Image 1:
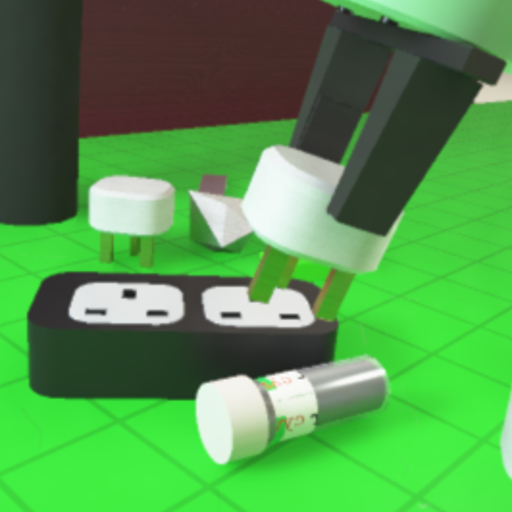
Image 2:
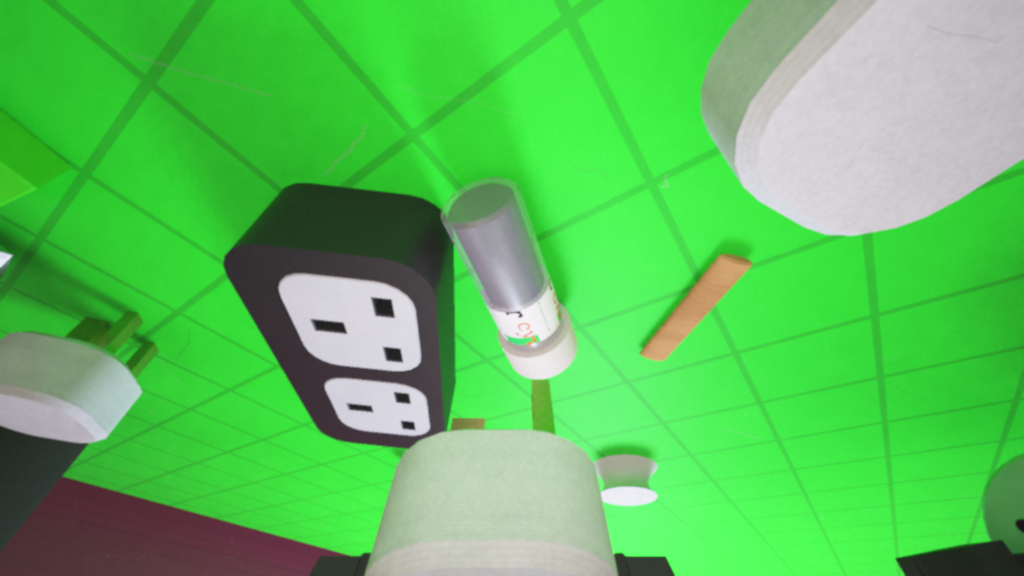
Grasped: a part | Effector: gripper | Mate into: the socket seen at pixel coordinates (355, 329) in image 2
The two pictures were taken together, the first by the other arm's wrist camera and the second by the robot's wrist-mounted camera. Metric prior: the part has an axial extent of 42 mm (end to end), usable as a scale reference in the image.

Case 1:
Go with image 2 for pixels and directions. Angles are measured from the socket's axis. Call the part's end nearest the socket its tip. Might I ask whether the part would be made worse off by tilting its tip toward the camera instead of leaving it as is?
No

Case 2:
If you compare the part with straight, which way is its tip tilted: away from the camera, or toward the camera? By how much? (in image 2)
Away from the camera, 17 degrees

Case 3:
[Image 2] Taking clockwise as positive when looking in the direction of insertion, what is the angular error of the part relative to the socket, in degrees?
-6°

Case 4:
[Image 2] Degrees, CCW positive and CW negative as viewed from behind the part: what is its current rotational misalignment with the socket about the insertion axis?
6°

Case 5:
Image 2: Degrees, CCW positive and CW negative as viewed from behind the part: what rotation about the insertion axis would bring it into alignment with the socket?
-6°

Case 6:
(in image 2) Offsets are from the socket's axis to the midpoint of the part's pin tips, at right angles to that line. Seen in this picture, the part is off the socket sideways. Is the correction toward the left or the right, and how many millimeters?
Toward the left, 42.6 mm
